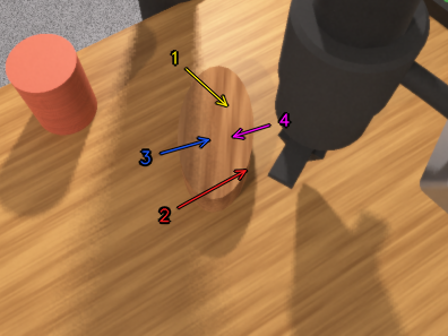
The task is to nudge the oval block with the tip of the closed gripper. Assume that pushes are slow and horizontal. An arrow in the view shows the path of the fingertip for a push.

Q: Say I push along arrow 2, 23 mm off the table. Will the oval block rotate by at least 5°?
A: Yes.
